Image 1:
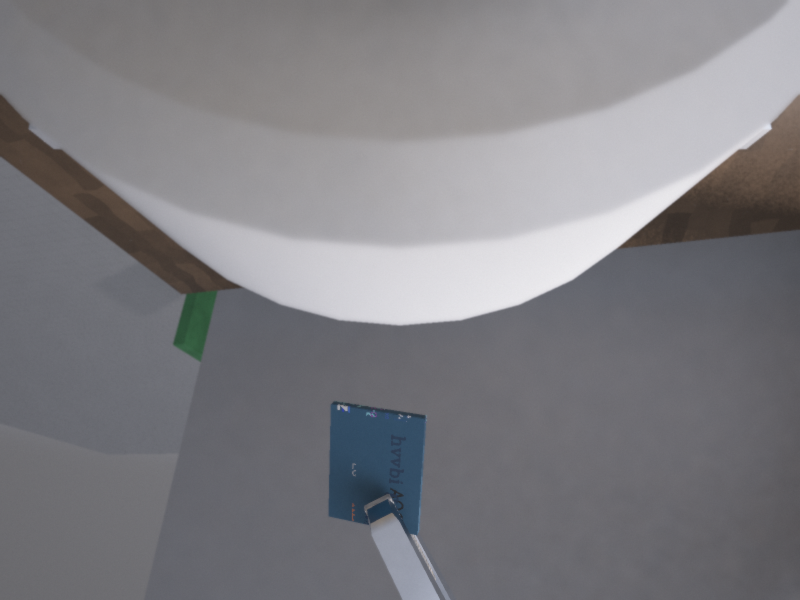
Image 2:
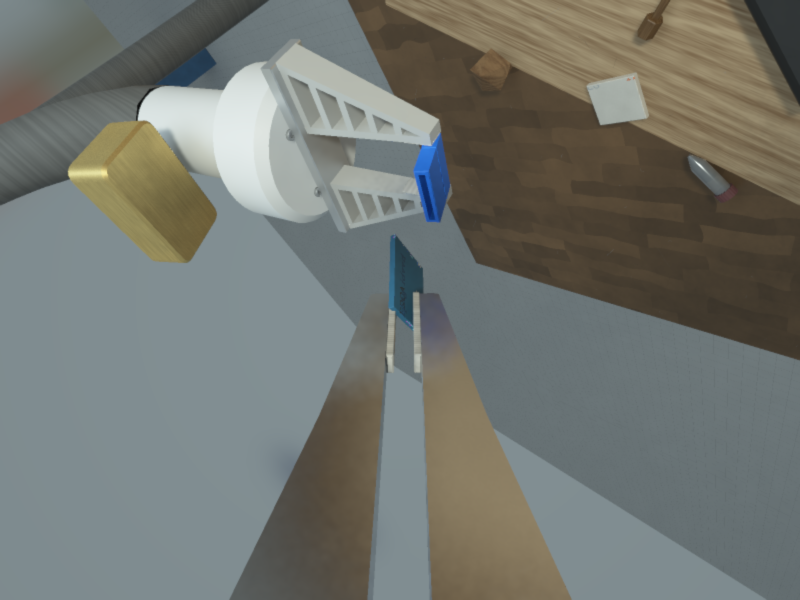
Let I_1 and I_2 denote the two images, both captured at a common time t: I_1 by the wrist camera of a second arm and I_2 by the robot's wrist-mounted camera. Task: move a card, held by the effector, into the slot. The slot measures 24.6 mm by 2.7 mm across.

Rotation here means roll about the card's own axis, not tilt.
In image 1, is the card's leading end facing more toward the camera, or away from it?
Toward
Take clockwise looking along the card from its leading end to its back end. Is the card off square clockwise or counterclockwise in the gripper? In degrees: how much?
Clockwise, 26°
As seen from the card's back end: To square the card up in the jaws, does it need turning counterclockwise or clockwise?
Clockwise
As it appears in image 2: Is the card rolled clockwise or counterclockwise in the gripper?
Counterclockwise
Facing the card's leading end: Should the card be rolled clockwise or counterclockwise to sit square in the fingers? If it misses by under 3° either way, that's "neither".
Counterclockwise
